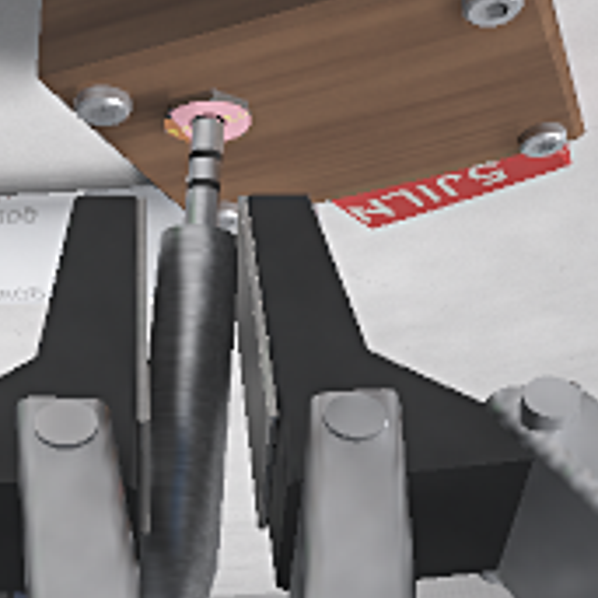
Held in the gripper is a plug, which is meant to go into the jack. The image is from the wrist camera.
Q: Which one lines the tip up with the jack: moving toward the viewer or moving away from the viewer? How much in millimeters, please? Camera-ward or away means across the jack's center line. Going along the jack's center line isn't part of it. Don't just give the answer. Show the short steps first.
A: Tip at (208, 121), jack at (207, 122)
Gap along the axis ≈ 3.0 mm
Pushed straight in, it lands at (207, 98)
Its miss has a component of 24.2 px toward the viewer
Scale that way ≈ 4.41 px/mm
Offset = 24.2 / 4.41 = 5.5 mm
Answer: Away, 5.5 mm
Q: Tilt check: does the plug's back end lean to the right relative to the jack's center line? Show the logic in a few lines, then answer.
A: Tip at (208, 121)
30 mm back along its center line: (187, 390)
If it were straight, that would be at (217, 390)
The difference has a component of 30.2 px to the left
At about 10.49 px/mm, that's 30.2 / 10.49 = 2.9 mm
Its back end leans asin(2.9 / 30) = 6° that way, so its tip points to the right
Answer: No
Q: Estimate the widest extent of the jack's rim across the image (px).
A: 36 px
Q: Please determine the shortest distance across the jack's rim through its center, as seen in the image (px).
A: 18 px
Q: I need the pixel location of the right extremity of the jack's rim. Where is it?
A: (225, 121)
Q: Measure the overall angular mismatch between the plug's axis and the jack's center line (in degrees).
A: 6 degrees
